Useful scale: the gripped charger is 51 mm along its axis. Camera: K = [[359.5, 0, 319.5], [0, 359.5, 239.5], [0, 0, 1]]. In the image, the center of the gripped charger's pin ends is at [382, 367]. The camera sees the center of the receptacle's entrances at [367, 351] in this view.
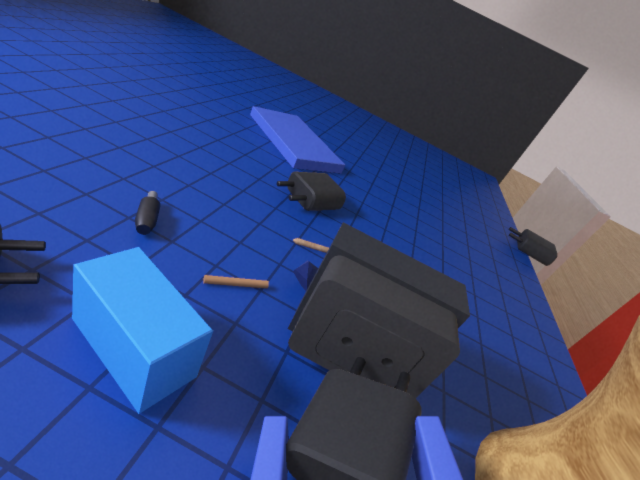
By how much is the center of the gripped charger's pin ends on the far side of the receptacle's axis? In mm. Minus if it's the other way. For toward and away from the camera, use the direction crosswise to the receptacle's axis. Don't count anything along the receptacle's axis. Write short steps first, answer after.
Tip at [382, 367], receptacle at [367, 351]
Gap along the axis ≈ 2.1 mm
Pushed straight in, it lands at [383, 363]
Its miss has a component of 7.9 px away from the camera
Scale that way ≈ 1.7 px/mm
Offset = 7.9 / 1.7 = 4.6 mm
Answer: 4.6

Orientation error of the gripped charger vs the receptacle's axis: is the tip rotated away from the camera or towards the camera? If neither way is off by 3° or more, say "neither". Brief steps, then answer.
Tip at [382, 367]
30 mm back along its center line: [359, 426]
If it were straight, that would be at [373, 433]
The difference has a component of 1.9 px towards the camera
At about 1.77 px/mm, that's 1.9 / 1.77 = 1.1 mm
Its tail end leans asin(1.1 / 30) = 2° that way, so its tip points away from the camera
Answer: neither

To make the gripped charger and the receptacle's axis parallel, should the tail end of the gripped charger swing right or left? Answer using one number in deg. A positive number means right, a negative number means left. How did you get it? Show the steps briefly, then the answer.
Tip at [382, 367]
30 mm back along its center line: [359, 426]
If it were straight, that would be at [373, 433]
The difference has a component of 15.4 px left
At about 2.94 px/mm, that's 15.4 / 2.94 = 5.2 mm
Its tail end leans asin(5.2 / 30) = 10° that way, so its tip points right
Answer: 10

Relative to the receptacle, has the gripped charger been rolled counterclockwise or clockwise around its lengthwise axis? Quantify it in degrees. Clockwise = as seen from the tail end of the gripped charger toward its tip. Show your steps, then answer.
Across its tip, its midline runs from [356, 358] to [410, 376]
Matched to the receptacle, that would run from [359, 351] to [407, 384]
So it's rolled about 24° counterclockwise
Answer: Counterclockwise, 24°

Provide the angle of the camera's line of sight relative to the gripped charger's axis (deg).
46°

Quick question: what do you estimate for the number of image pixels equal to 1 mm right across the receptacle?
2.4

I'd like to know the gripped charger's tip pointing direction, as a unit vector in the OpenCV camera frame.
[0.42, -0.40, 0.82]

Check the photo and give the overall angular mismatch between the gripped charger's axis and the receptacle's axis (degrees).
10°
